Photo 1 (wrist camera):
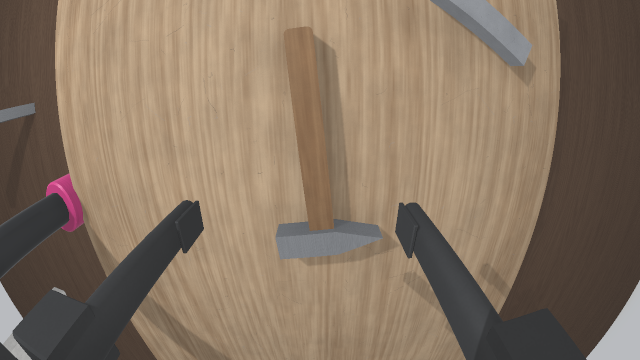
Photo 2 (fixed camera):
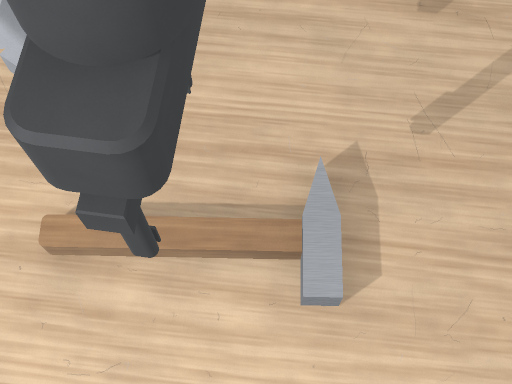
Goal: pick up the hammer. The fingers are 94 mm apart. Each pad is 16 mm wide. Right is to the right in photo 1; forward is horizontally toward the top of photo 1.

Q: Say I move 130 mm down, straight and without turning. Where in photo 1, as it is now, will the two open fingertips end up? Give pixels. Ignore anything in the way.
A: [257, 151] and [358, 152]

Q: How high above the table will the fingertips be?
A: 35 mm

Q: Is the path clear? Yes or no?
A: Yes

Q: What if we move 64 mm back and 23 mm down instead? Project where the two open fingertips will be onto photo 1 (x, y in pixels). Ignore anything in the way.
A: [234, 283] and [374, 286]

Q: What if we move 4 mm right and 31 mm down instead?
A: [228, 191] and [390, 192]

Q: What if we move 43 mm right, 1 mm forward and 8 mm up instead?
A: [286, 223] and [481, 218]

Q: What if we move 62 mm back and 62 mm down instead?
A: [246, 249] and [366, 251]
